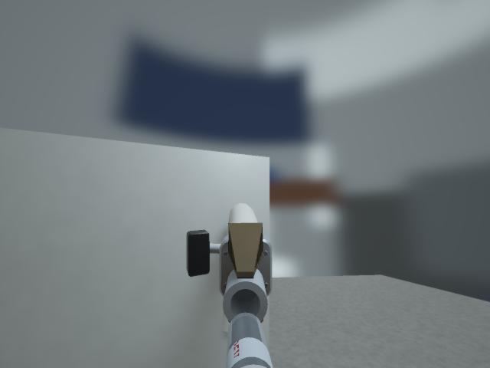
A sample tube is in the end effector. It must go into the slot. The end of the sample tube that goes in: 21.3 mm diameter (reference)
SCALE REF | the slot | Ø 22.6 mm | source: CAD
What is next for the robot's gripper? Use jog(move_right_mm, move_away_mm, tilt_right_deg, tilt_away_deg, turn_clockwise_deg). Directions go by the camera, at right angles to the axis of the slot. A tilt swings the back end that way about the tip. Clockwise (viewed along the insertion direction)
jog(-0.1, -2.1, -3, 8, 0)
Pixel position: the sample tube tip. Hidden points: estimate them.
(245, 330)
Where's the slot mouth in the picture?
(245, 304)
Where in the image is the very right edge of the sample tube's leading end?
(260, 330)
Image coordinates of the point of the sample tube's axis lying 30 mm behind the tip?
(248, 363)
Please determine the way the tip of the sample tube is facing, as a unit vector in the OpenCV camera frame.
[-0.07, 0.20, 0.98]
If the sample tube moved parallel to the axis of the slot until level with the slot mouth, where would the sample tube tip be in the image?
(245, 307)
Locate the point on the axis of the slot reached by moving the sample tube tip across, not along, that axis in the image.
(245, 327)
